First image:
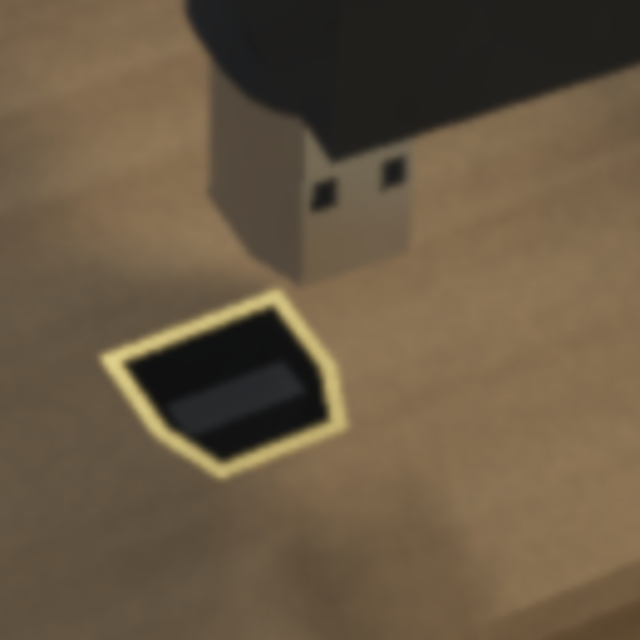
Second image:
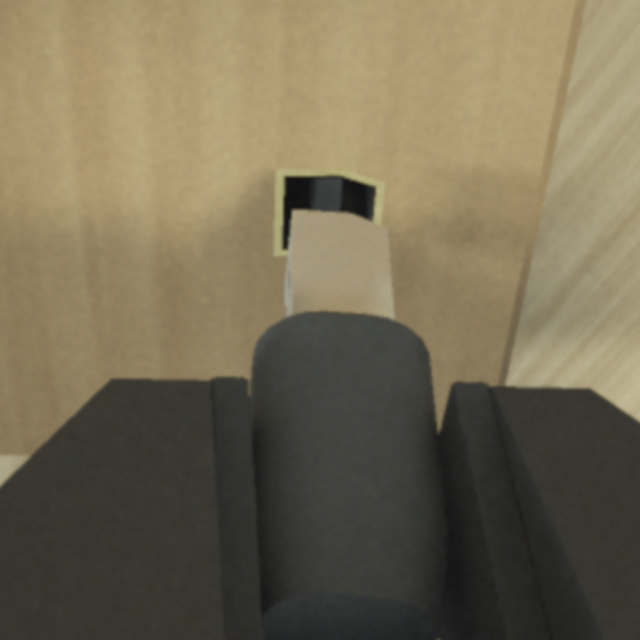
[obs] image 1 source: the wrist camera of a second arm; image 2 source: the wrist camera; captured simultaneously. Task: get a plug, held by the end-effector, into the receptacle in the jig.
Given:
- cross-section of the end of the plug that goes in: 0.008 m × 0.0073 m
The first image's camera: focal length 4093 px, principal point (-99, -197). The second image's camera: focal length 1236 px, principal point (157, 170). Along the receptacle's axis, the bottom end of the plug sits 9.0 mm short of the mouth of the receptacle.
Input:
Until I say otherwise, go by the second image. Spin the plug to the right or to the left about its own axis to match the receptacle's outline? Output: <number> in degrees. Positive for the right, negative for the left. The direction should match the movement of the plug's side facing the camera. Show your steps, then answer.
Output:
Across its tip, its midline runs from (288, 245) to (382, 252)
Matched to the receptacle, that would run from (288, 247) to (382, 250)
So it's rolled about 3° to the right
Answer: -3
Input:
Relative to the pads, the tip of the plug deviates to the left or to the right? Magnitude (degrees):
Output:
4° right
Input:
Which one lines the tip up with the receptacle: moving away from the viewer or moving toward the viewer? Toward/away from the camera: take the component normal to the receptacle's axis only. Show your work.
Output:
The second image: tip at (335, 249), receptacle at (328, 213)
The first image: tip at (319, 224), receptacle at (236, 387)
Let g be the gap along the axis, d the offset away from the second image's camera, and s the offset to the right in the second image
s ≈ 0.3 mm
In the second image it looks 2.9 mm out along the axis: 0.67 g + 0.75 d = 2.9
In the first image it looks 7.8 mm out along the axis: 0.66 g - 0.47 d - 0.58 s = 7.8
Solving: g = 9.1 mm, d = -4.2 mm
Answer: away
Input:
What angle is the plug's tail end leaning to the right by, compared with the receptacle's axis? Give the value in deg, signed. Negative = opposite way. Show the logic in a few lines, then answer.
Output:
Tip at (335, 249)
30 mm back along its center line: (345, 593)
If it were straight, that would be at (373, 594)
The difference has a component of 27.8 px to the left
At about 16.95 px/mm, that's 27.8 / 16.95 = 1.6 mm
Its tail end leans asin(1.6 / 30) = 3° that way, so its tip points to the right
Answer: -3
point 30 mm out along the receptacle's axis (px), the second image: (360, 508)
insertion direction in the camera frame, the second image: [0.04, -0.64, 0.77]
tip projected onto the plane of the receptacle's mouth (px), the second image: (327, 175)
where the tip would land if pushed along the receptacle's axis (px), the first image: (309, 354)
